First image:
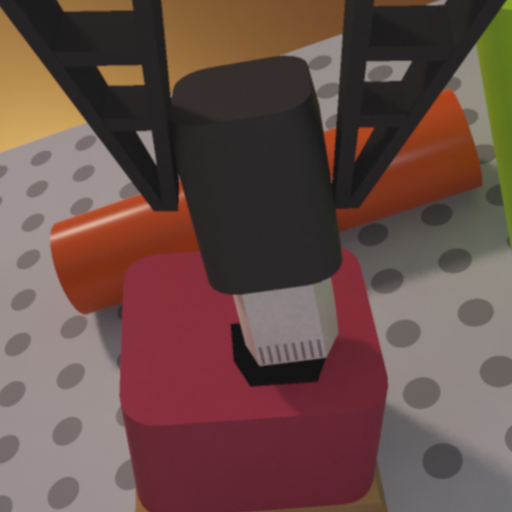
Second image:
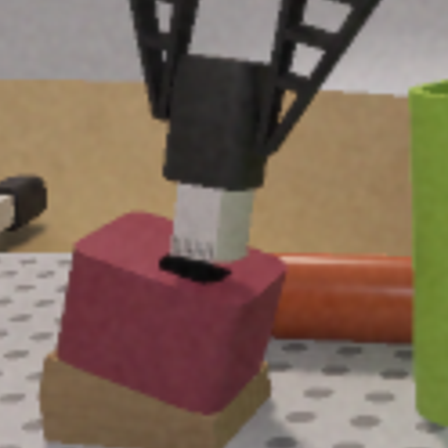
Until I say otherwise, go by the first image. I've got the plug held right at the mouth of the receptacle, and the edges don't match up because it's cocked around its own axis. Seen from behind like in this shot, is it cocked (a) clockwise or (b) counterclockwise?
a
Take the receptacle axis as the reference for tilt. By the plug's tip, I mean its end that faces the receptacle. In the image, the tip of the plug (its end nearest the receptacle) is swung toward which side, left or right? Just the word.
right
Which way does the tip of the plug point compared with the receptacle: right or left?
Right
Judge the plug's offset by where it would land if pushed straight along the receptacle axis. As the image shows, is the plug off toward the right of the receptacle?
Yes
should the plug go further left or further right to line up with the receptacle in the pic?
further left
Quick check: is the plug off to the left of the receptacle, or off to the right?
It's off to the right.
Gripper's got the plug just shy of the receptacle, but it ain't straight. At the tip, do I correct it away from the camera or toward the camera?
Away
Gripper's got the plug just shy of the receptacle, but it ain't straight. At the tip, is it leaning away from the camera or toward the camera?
Toward
